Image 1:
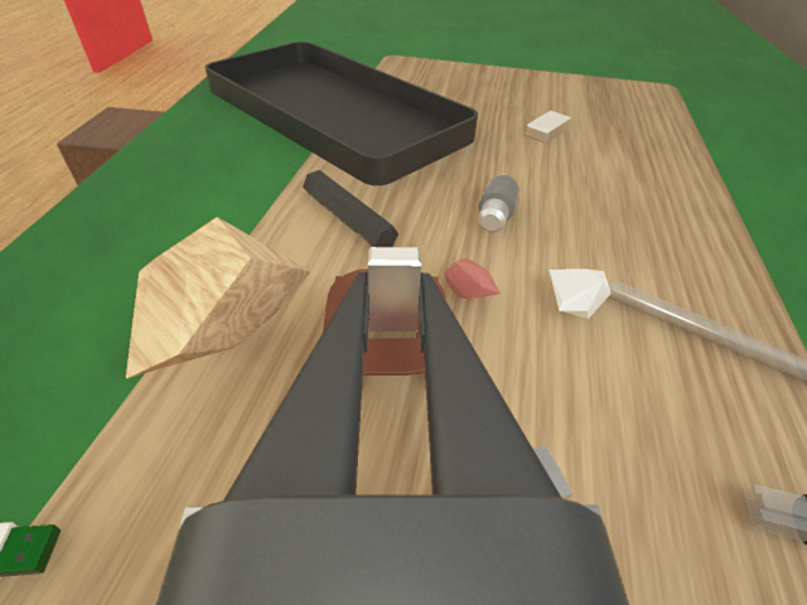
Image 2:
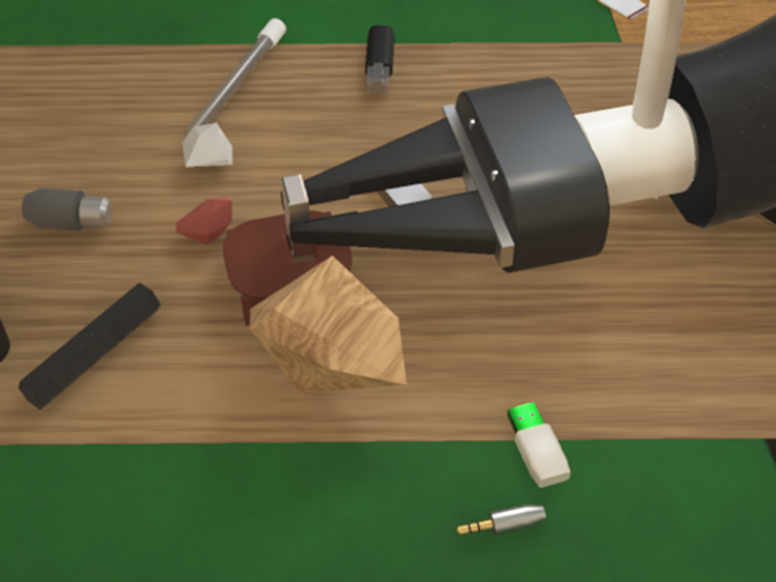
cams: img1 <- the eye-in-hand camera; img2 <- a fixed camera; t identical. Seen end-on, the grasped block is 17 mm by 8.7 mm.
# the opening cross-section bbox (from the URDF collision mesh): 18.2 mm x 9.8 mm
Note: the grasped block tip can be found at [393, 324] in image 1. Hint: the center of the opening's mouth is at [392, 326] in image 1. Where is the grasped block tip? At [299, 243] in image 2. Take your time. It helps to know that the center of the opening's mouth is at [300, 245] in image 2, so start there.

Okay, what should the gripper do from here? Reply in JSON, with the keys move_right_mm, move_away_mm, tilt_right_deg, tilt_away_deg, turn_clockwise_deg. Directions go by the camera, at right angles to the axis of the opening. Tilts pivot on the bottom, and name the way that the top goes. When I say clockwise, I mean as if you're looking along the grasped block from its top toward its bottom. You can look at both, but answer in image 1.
{"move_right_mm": -0.4, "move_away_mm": 0.0, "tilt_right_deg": 0, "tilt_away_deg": 0, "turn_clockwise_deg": 0}
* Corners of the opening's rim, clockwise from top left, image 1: [368, 317], [415, 317], [416, 336], [367, 336]
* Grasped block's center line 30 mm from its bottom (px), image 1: [394, 263]
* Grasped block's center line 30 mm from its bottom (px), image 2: [295, 195]
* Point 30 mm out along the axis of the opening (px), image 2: [295, 197]
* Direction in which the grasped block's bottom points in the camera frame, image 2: [0.00, 0.65, 0.76]
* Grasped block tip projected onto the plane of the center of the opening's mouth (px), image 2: [300, 245]
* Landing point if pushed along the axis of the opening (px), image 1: [393, 326]
